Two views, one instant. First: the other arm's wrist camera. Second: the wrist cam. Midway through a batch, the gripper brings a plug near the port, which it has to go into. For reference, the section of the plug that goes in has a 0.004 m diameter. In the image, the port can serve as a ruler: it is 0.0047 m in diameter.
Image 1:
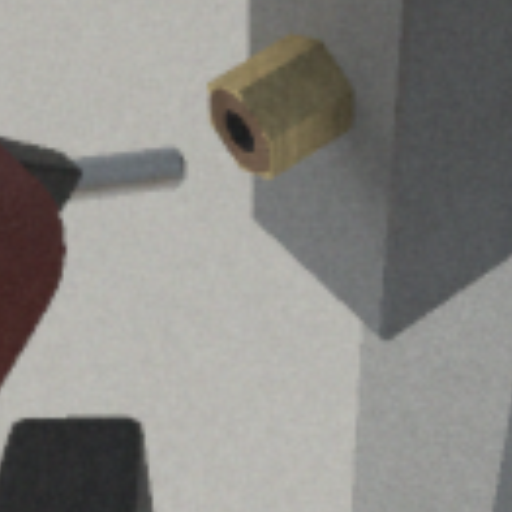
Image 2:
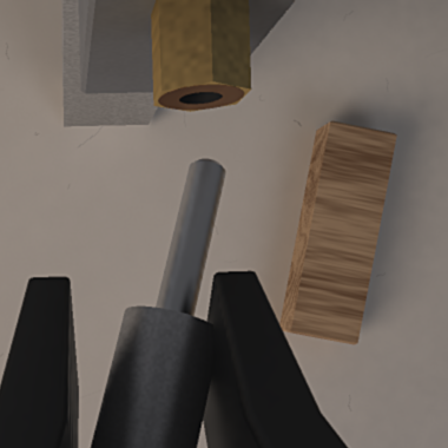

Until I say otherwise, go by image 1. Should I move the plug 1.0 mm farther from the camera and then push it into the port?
Not yet. Swing the plug's tail end 22° down in the image, pivoting on its tip. Then make that move, and slide it straight in.
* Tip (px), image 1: (180, 166)
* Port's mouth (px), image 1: (239, 131)
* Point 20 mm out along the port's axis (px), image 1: (72, 235)
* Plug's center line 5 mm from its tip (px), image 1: (131, 172)
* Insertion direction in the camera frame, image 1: [0.77, -0.53, 0.35]
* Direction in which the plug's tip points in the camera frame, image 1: [0.90, -0.17, 0.40]
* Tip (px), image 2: (208, 165)
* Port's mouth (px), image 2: (200, 97)
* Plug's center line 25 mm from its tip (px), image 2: (156, 389)
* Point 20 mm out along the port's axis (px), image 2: (205, 279)
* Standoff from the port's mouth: 7.6 mm
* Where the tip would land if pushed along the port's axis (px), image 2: (206, 95)
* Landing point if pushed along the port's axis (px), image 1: (242, 128)
